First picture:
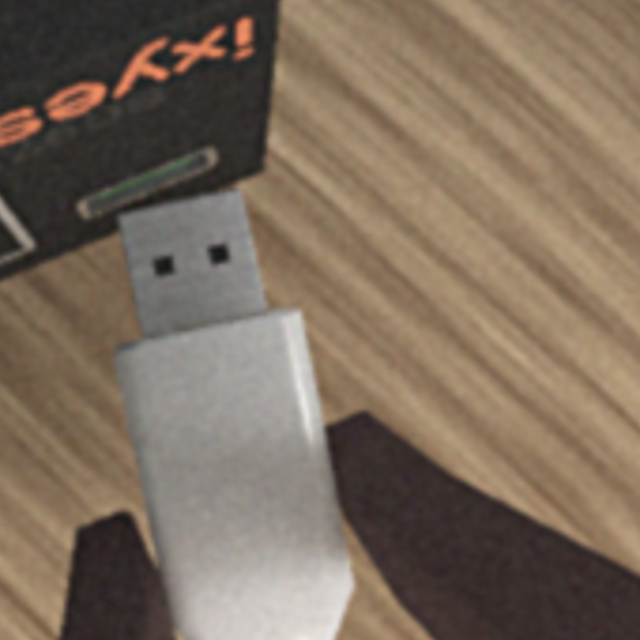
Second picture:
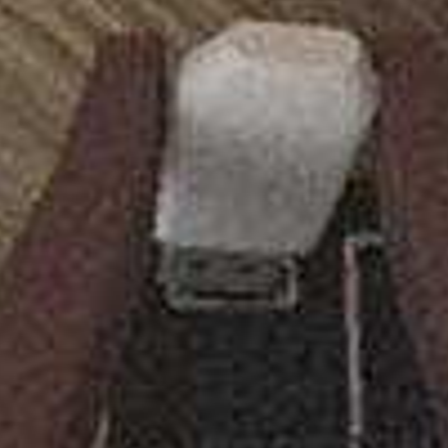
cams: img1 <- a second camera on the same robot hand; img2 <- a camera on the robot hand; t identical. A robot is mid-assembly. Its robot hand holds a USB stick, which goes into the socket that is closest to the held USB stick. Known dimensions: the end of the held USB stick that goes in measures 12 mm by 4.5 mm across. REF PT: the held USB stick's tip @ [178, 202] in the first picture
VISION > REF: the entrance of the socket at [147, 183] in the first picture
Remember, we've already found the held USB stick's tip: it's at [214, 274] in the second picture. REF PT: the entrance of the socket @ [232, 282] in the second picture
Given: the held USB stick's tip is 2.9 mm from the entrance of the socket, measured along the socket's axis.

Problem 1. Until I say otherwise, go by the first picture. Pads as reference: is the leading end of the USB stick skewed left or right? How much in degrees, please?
10° right
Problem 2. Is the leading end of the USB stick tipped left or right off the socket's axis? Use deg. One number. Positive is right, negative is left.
11
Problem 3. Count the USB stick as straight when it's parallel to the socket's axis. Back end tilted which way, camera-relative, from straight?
Away from the camera.
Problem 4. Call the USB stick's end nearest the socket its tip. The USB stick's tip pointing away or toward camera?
toward
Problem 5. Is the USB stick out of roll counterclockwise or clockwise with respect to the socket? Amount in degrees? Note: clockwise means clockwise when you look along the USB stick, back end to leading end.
0°
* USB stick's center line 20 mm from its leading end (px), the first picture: [221, 407]
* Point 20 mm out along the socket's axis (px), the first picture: [229, 375]
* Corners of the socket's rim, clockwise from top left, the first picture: [84, 201], [207, 150], [208, 165], [90, 214]
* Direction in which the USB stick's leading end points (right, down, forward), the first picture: [-0.21, -0.98, 0.04]
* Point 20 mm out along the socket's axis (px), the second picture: [228, 228]
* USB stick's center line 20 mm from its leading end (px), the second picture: [245, 188]
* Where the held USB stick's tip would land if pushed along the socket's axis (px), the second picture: [215, 281]
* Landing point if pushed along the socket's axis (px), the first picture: [166, 175]
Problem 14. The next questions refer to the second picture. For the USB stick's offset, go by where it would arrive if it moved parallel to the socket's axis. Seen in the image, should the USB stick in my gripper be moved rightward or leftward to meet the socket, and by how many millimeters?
Rightward, 2 mm
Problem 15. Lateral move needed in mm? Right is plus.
2 mm
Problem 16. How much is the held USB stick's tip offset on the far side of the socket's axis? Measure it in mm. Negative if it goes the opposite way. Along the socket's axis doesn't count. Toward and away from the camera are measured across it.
0
